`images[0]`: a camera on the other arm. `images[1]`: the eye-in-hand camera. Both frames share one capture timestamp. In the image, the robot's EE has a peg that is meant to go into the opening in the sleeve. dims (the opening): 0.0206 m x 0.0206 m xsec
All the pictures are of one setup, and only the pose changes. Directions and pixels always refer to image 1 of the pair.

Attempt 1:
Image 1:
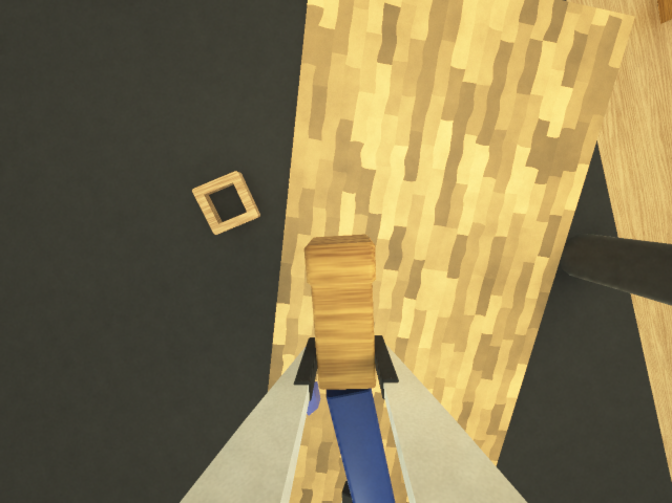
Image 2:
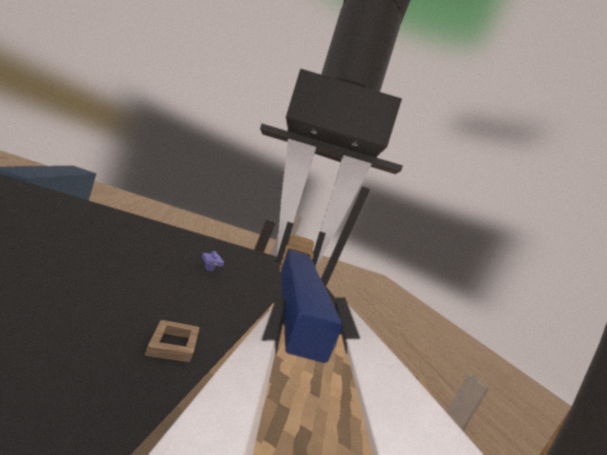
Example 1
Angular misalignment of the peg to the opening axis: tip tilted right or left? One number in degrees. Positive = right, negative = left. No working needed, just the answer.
-8.5

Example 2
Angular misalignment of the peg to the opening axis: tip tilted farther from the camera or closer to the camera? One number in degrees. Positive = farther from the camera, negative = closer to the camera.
-1.0

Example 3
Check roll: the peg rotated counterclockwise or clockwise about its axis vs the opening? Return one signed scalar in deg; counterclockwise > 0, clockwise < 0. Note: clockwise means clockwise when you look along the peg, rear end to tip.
-3.4

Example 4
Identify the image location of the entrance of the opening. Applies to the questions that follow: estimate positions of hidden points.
(346, 371)

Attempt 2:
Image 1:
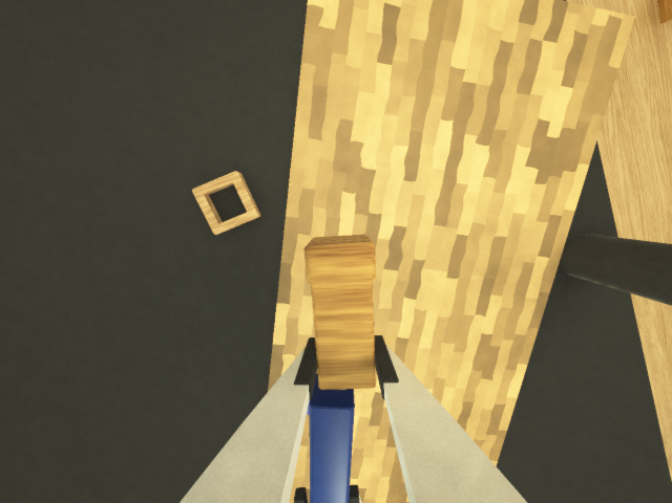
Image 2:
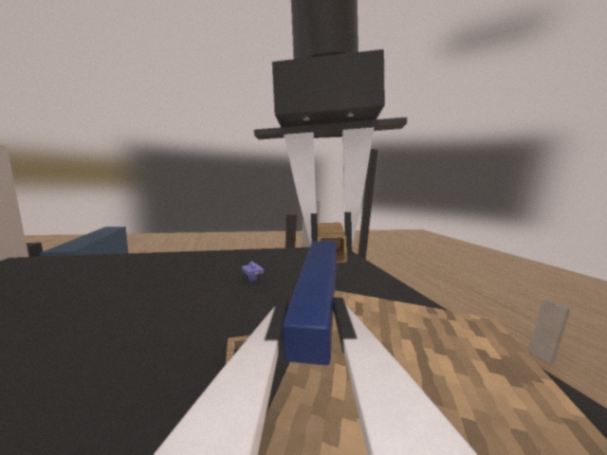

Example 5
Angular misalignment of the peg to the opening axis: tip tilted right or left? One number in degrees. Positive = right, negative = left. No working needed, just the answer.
4.6

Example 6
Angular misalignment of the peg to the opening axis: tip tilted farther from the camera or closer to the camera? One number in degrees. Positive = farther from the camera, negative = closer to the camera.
-7.0

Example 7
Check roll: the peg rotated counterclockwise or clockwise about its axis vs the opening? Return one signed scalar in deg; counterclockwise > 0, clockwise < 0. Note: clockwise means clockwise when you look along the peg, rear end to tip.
0.0

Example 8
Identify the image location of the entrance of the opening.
(346, 371)

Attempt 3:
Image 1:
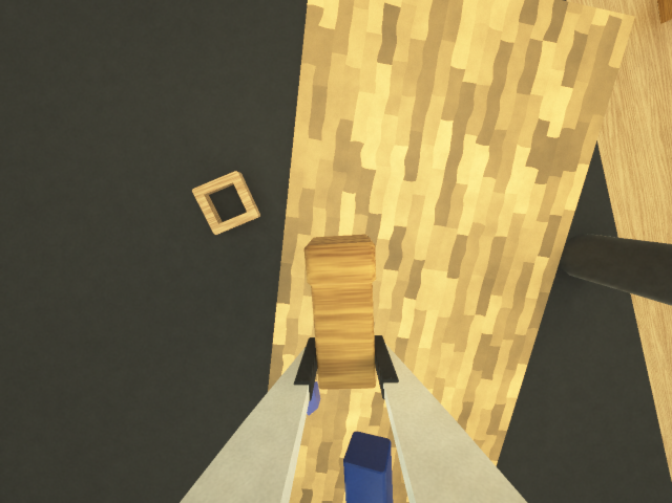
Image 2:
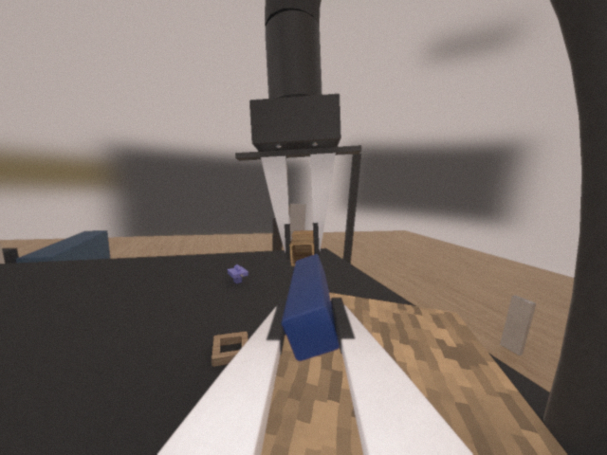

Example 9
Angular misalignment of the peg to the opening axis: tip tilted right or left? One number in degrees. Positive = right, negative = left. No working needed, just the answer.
-0.1

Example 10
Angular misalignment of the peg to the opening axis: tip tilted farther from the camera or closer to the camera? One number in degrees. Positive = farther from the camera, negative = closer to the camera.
4.0

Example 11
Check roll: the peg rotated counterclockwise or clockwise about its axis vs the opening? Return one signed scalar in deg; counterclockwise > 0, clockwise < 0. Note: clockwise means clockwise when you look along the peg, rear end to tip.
17.7

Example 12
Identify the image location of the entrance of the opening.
(346, 371)
